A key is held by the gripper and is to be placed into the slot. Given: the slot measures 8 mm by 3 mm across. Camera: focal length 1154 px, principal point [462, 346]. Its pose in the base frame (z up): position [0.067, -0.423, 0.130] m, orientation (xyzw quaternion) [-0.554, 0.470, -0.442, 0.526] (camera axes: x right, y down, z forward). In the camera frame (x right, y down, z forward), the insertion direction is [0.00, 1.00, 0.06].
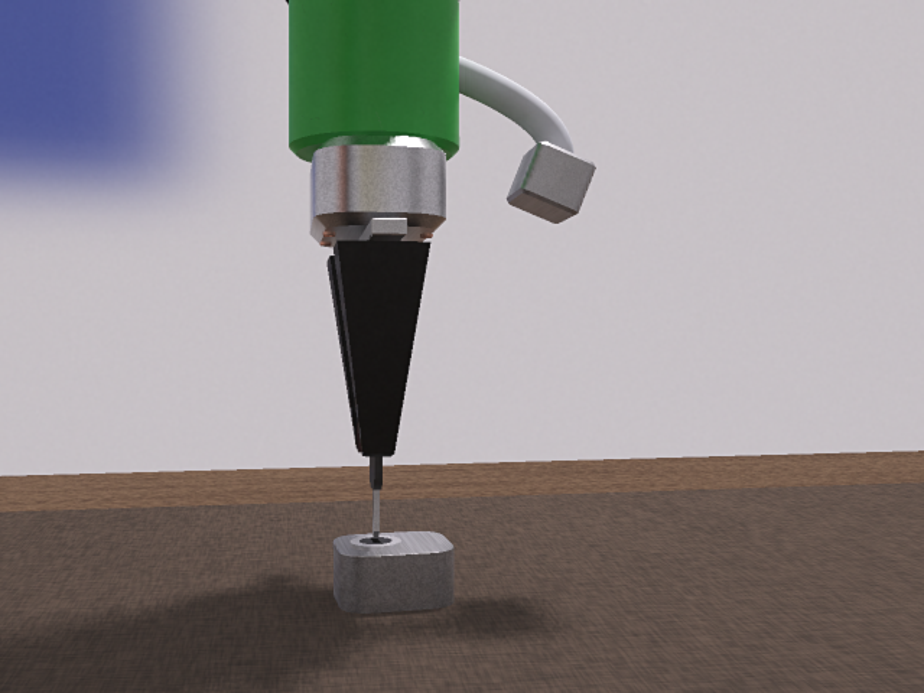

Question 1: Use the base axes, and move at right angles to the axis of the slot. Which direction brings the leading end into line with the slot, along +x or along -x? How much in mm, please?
+x, 0.5 mm
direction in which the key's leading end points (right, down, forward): [0.00, 1.00, -0.02]
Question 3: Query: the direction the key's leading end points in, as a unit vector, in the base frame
[-0.08, -0.01, -1.00]
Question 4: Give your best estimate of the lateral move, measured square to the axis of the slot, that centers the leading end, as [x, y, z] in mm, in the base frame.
[0.5, 0.2, 0.0]
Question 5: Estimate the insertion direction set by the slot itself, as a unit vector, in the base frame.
[0.00, 0.00, -1.00]
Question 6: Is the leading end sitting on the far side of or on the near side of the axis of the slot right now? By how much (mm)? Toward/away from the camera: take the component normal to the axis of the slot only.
Unclear from this view: probably between 2.0 mm to the near side and 9.0 mm to the far side. I'd look again from closer, or from another side.
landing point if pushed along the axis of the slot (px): [375, 541]
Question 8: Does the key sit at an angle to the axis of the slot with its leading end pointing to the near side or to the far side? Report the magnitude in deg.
near side, 5°
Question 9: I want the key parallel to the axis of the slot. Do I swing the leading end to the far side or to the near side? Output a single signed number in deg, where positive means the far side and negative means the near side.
5
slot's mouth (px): [375, 540]
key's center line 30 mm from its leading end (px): [375, 463]
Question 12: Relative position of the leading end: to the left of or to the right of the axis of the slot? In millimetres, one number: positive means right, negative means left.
0.1
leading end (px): [375, 537]
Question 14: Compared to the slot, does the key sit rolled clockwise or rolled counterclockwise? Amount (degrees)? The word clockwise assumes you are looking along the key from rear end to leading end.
Can't tell exactly from this view: probably between 10° clockwise and 28° counterclockwise. I'd look again from closer, or from another side.
